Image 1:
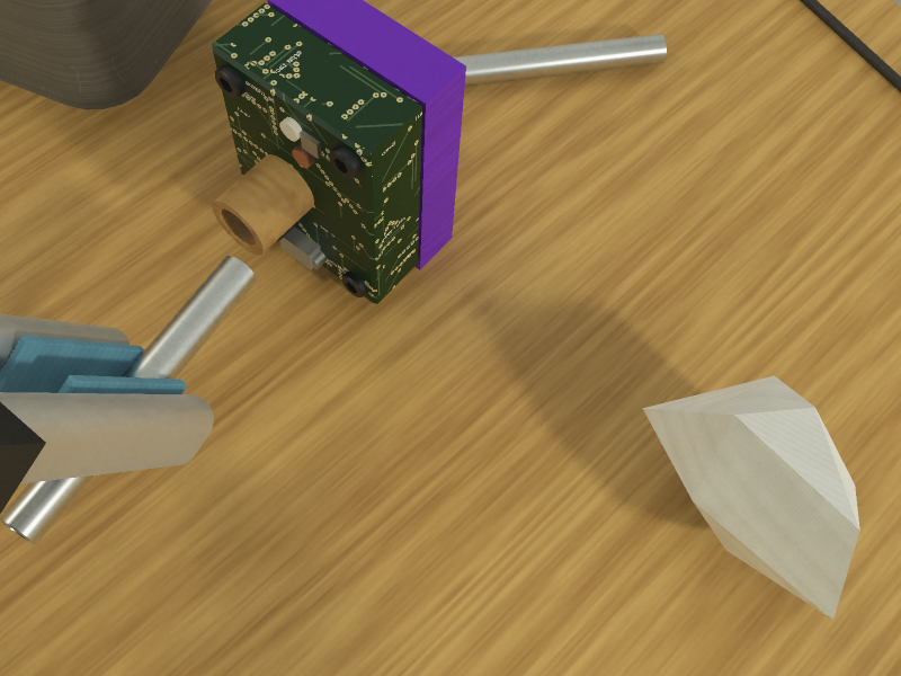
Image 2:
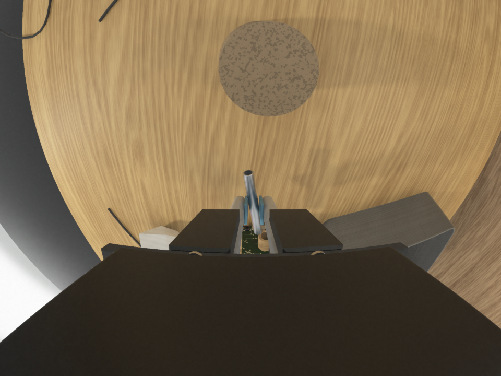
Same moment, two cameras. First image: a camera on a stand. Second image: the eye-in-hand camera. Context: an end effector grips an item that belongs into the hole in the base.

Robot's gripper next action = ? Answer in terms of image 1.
Swing the item's rear end 6° toward the top of the picture and 4° to the far side, pivoting on its tip. Move the item 6.8 mm toward the top of the picture and 4.2 mm to the far side. Then slide it straight in.
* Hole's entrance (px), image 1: (237, 228)
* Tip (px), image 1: (240, 269)
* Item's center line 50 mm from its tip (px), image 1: (79, 458)
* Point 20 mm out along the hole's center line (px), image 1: (169, 289)
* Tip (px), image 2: (258, 231)
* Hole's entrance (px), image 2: (266, 235)
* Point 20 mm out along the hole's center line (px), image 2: (267, 221)
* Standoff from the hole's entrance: 7.1 mm
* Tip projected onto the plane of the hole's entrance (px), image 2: (257, 235)
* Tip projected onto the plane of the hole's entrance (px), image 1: (264, 247)
